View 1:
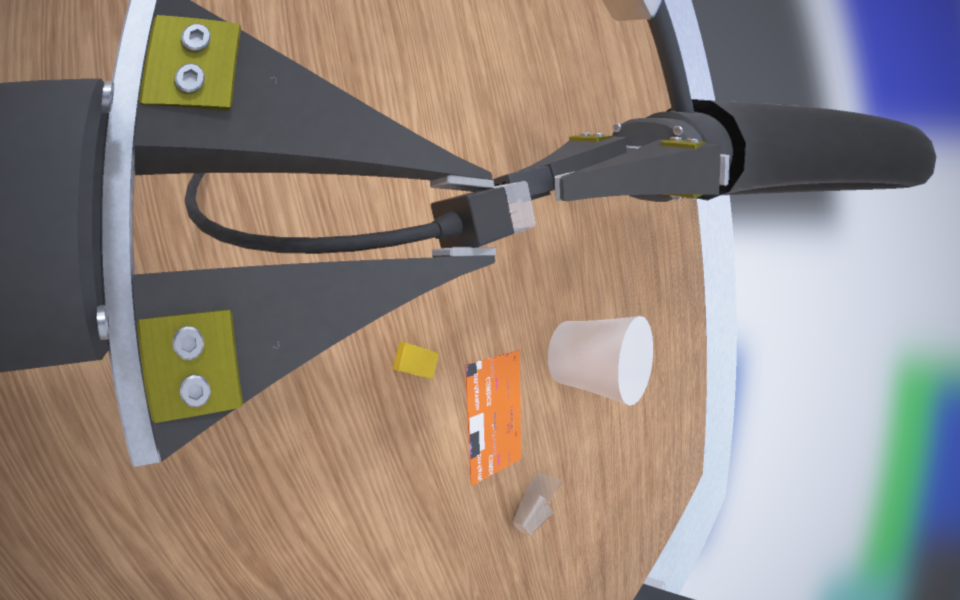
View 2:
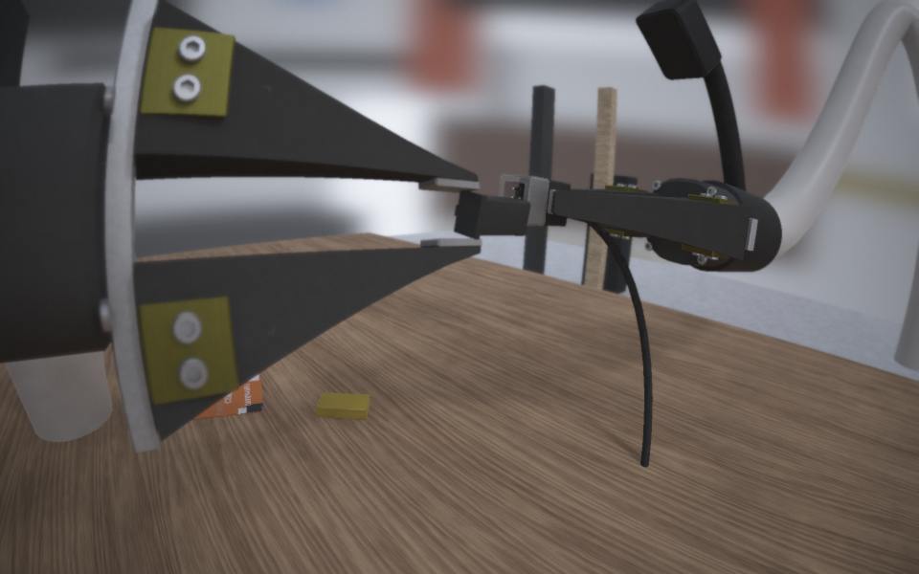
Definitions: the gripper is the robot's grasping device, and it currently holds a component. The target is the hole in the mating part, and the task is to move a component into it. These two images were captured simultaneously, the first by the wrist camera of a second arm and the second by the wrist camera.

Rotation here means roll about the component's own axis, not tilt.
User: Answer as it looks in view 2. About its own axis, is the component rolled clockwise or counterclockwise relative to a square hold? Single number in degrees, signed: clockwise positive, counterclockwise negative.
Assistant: +17
